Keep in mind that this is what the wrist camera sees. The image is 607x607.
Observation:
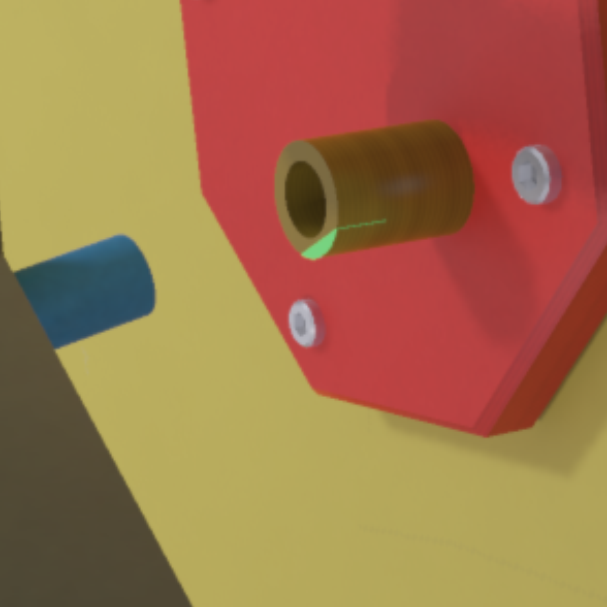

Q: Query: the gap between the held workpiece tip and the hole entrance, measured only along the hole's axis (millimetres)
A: 22.3 mm
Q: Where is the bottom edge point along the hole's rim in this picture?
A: (312, 238)
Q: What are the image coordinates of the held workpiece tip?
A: (133, 274)
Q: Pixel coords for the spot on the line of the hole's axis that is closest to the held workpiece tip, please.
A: (55, 240)
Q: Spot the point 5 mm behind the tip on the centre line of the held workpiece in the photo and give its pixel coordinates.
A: (72, 296)
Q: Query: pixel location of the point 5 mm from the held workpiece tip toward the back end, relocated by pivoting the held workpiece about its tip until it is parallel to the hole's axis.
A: (69, 285)
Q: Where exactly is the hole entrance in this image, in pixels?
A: (305, 199)
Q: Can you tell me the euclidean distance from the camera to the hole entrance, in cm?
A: 16.1 cm
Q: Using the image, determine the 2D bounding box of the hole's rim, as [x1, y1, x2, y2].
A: [284, 160, 326, 238]
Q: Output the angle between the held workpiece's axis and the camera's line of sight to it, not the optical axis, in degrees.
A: 66°
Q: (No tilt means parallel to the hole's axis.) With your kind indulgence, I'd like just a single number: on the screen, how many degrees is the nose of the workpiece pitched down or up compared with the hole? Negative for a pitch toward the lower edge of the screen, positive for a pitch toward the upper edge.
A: +9°
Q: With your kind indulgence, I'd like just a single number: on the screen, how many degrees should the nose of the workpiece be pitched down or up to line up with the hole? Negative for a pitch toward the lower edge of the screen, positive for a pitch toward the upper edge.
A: -9°
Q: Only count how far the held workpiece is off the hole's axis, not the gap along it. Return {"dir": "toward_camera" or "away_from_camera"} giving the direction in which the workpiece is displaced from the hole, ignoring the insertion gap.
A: {"dir": "toward_camera"}
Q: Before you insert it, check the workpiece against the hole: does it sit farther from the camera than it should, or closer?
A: Closer
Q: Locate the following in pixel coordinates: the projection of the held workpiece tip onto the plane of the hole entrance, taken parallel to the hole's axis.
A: (400, 228)
